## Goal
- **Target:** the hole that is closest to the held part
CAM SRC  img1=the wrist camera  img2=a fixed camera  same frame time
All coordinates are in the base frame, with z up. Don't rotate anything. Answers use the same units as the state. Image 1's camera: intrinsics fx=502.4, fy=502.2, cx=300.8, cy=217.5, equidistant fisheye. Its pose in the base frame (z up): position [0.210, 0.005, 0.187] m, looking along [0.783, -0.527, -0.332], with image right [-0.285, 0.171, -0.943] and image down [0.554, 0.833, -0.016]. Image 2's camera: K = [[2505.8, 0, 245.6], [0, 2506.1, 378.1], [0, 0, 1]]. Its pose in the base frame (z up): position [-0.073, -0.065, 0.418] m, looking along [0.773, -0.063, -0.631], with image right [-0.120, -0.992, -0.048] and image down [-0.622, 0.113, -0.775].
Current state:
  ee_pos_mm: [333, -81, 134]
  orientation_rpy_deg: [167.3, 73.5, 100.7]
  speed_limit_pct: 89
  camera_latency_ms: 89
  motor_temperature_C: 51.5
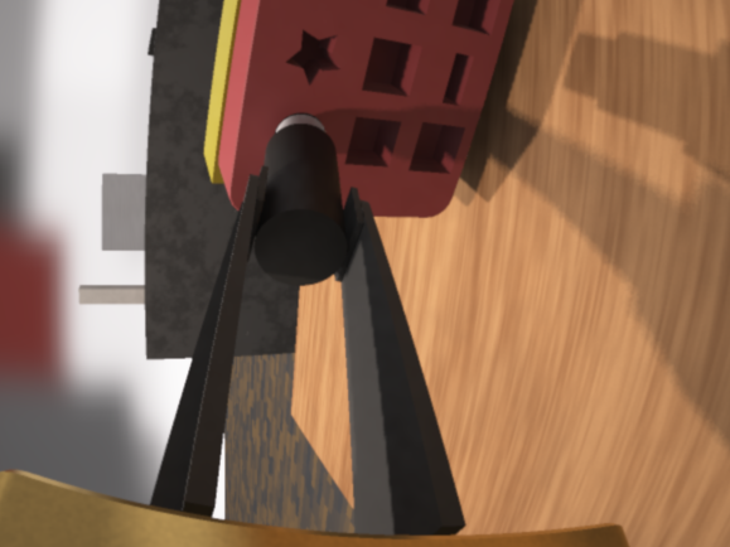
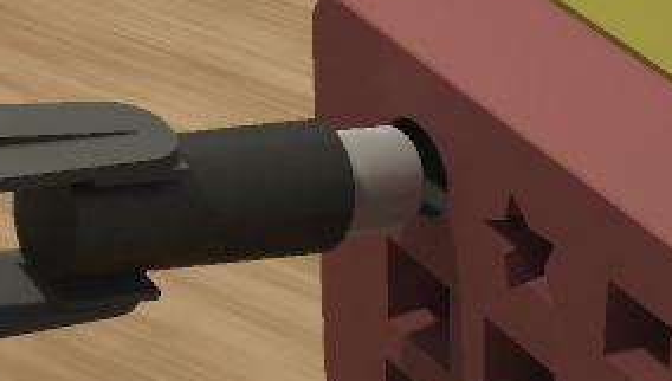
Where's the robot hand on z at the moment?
134 mm

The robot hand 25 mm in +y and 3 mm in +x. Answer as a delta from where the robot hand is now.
[3, 25, 0]
